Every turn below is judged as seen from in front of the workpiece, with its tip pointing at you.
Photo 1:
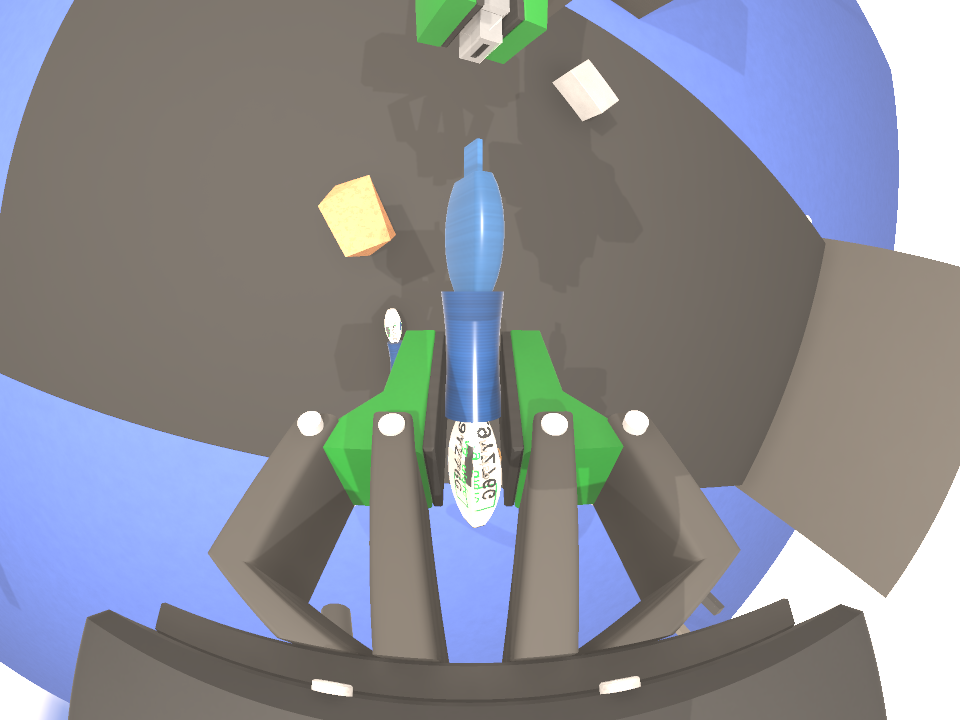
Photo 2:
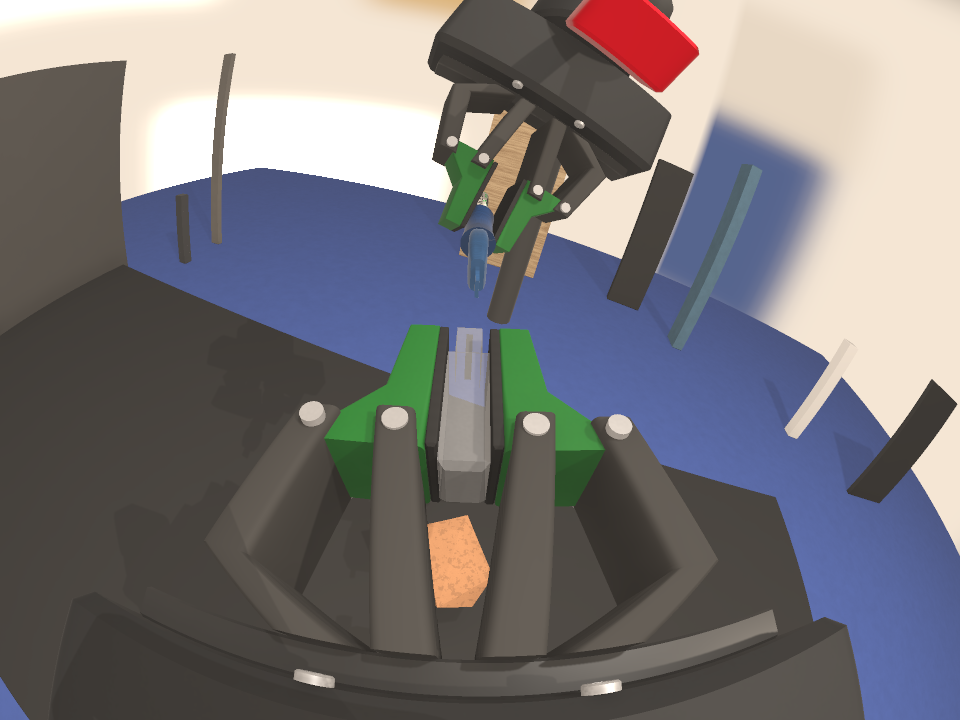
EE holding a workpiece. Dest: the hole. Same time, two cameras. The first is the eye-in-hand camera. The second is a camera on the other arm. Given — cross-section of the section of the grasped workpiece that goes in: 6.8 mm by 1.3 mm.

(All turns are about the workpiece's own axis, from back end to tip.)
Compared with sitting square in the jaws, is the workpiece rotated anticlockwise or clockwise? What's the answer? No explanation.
anticlockwise

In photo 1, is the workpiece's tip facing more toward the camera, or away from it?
away

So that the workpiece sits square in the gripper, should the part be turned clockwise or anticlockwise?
clockwise
